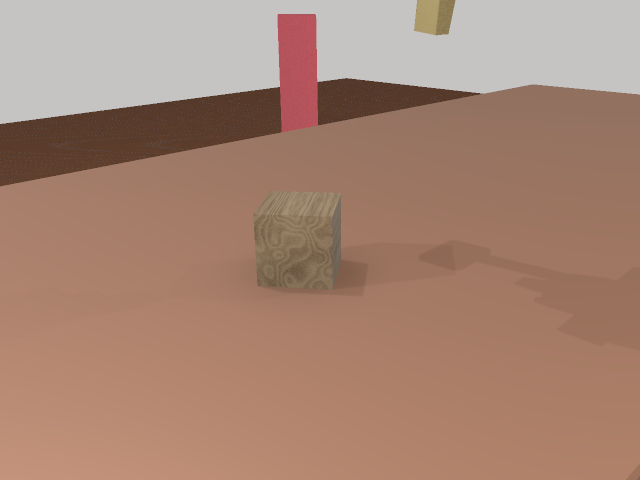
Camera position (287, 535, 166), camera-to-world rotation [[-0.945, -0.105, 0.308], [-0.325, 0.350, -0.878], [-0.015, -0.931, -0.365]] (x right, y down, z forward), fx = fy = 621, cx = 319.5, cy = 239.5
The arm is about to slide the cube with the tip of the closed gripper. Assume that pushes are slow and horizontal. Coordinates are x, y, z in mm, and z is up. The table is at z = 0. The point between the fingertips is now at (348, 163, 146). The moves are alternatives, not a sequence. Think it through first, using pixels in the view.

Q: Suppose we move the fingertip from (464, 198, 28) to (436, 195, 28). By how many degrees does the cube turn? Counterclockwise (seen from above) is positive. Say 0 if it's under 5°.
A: Center of mass: (300, 238)
Path: (233, 226) to (275, 228)
The line of the push goes through the center of mass.
That leaves almost no lever to turn it.
Answer: 0

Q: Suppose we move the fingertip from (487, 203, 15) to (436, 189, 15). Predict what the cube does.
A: Center of mass: (300, 238)
Path: (200, 244) to (280, 244)
Looking along the push, its line passes 9 mm left of the center of mass.
Pushing on the left turns it clockwise.
Answer: It slides, and turns clockwise by about 35° (seen from above).

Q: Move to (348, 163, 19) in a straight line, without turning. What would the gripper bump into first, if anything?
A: Path of the gripper's tip: (431, 32) to (421, 238)
Height above the table: 146 mm to 19 mm
Nothing is in the way.
Answer: Nothing

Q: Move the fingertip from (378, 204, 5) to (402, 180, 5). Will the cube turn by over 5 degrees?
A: Center of mass: (300, 238)
Path: (358, 278) to (333, 259)
Looking along the push, its line passes 22 mm right of the center of mass.
Pushing on the right turns it counterclockwise.
Answer: Yes
